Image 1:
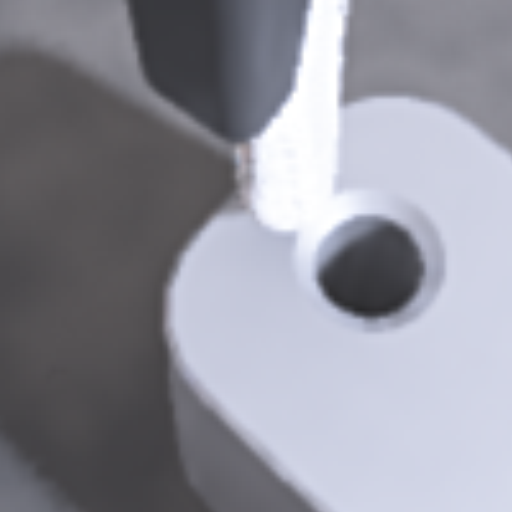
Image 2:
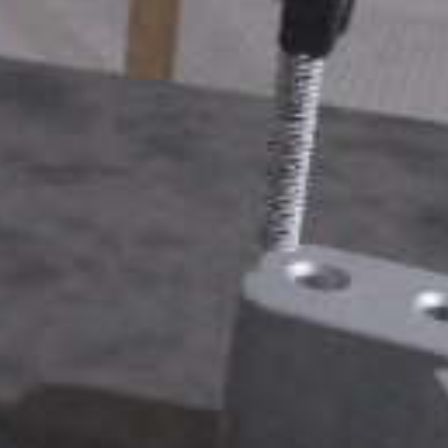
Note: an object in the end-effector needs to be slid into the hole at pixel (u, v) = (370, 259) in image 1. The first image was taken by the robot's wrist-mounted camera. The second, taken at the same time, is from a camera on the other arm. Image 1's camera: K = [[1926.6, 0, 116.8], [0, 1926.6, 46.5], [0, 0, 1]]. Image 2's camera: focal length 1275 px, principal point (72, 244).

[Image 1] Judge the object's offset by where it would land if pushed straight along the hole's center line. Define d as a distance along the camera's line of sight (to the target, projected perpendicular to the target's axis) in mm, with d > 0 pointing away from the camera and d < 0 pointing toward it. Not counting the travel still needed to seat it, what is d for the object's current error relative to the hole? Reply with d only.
3.6
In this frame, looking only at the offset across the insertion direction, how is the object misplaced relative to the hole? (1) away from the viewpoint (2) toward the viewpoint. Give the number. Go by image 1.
1
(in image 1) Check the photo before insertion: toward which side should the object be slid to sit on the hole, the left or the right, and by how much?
The right, 7.6 mm
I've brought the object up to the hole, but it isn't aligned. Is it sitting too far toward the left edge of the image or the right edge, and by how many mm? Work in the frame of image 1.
The left edge, 7.6 mm
